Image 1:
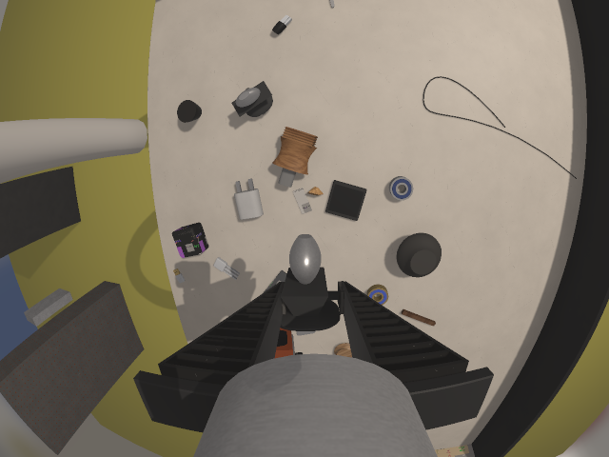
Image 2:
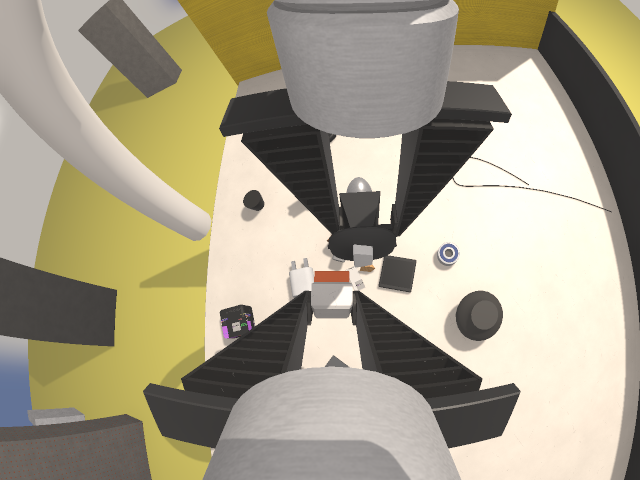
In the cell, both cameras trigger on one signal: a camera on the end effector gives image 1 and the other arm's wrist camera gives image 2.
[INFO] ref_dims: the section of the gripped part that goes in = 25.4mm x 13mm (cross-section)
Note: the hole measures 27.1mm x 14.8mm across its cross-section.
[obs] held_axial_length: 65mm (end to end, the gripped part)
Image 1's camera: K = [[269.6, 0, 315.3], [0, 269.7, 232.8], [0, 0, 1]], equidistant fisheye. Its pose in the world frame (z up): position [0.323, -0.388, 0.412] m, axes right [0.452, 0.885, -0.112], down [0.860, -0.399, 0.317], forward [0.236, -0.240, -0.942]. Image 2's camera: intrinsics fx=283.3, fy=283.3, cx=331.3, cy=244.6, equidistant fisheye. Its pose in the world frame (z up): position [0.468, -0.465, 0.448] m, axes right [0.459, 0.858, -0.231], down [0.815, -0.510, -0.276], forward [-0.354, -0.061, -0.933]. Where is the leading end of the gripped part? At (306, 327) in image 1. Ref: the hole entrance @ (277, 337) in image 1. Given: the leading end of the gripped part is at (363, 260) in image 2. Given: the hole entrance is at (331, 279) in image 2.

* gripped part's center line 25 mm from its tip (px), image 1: (305, 294)
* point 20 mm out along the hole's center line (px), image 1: (275, 314)
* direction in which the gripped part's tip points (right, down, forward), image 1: [0.01, 0.99, 0.17]
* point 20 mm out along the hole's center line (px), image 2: (331, 252)
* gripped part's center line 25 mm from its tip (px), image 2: (361, 228)
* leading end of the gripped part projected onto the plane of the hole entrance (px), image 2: (364, 276)
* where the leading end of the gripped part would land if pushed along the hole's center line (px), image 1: (306, 340)

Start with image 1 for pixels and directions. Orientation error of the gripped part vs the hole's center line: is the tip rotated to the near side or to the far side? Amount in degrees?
1 deg to the near side

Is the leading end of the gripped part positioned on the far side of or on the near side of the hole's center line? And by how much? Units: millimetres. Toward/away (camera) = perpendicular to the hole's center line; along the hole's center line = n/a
5 mm to the near side

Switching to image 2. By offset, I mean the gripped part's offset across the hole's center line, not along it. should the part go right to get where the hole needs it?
no

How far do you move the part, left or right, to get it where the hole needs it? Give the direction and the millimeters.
22 mm left
